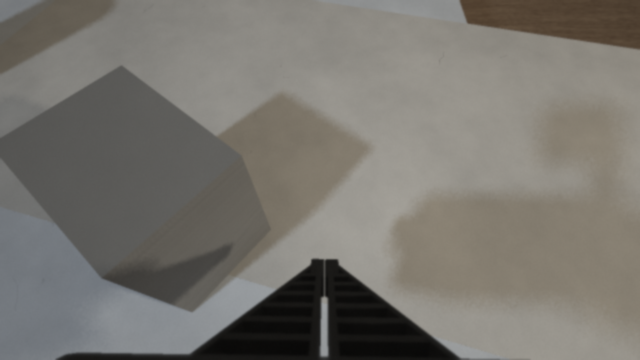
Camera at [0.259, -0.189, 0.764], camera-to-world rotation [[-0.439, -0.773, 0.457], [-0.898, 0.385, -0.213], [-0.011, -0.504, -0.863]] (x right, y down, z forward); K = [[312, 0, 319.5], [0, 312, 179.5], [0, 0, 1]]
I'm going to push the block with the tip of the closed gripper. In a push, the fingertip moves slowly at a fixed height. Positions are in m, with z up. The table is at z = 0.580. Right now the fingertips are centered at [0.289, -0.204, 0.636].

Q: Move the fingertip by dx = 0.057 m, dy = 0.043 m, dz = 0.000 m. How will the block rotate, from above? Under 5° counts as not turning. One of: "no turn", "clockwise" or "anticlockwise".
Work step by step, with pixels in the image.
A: The push goes from [324, 267] to [185, 197].
In the image, it goes mostly left.
The center of mass is at [158, 195]. Projected to the push's height, it's at [143, 180].
The push's line passes through the center of mass.
Pushing left, through the center of mass, slides it with almost no turn.
Answer: no turn

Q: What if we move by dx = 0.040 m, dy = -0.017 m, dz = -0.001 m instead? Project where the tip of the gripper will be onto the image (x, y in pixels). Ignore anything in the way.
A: [319, 177]

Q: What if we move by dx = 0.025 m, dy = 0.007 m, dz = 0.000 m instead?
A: [285, 222]
